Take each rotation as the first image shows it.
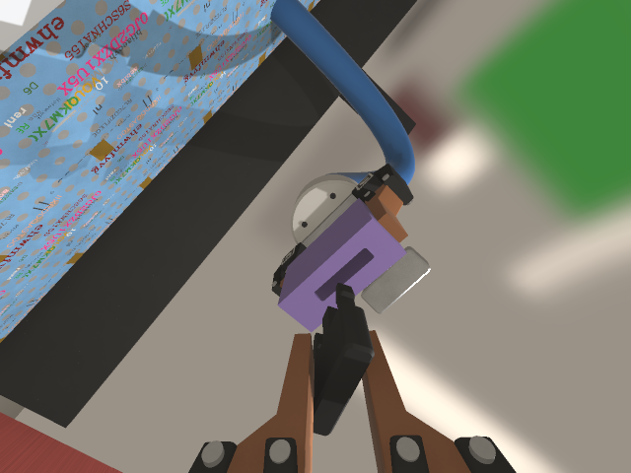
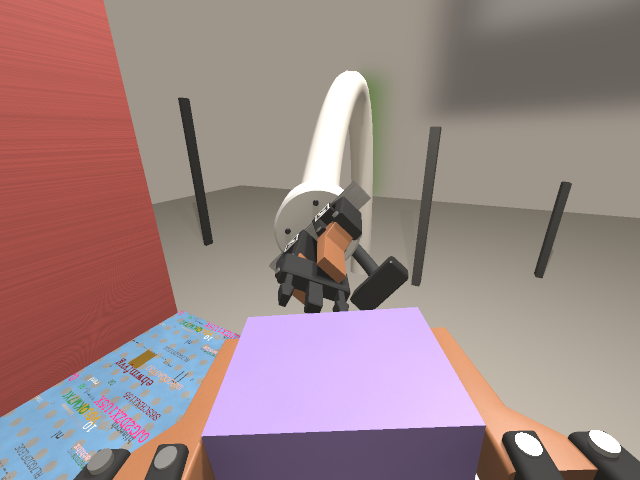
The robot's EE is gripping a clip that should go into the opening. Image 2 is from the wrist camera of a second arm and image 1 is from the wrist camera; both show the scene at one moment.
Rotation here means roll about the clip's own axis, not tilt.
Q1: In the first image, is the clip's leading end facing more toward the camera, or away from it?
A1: away
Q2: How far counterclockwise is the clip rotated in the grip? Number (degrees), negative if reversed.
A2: -24
